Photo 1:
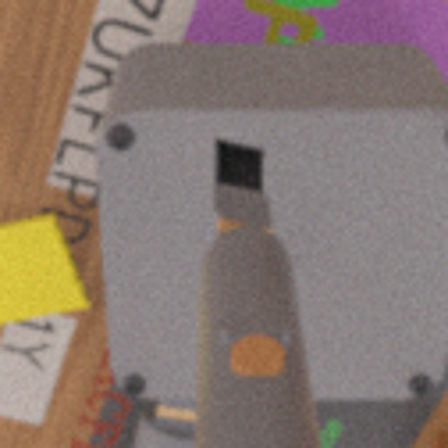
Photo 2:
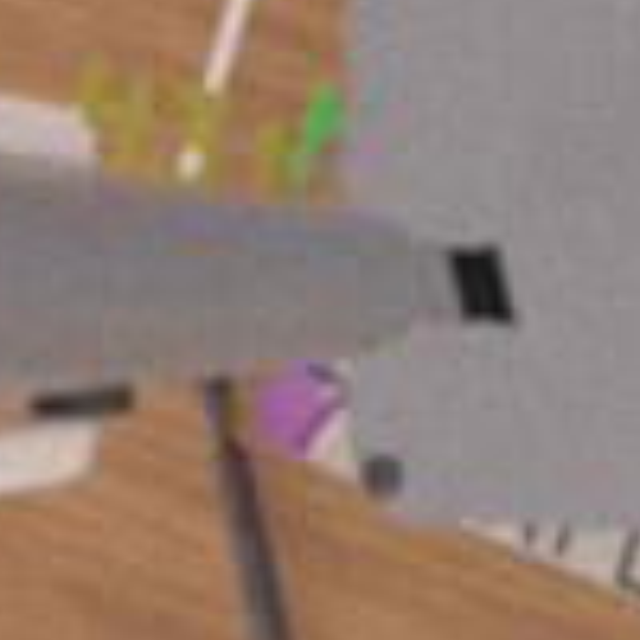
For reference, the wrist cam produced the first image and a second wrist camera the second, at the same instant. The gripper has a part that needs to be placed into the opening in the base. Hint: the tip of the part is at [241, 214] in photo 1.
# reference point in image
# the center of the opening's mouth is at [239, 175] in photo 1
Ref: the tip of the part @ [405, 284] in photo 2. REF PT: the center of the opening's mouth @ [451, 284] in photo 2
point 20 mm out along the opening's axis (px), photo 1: [243, 231]
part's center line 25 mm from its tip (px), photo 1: [247, 300]
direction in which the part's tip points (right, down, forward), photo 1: [0.00, -0.46, 0.89]
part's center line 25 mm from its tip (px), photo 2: [305, 283]
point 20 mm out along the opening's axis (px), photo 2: [385, 284]
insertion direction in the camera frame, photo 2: [0.33, 0.01, 0.94]
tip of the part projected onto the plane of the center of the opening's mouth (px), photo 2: [451, 284]
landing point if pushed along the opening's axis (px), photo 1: [239, 175]
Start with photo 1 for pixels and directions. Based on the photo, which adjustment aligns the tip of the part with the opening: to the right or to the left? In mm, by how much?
0 mm
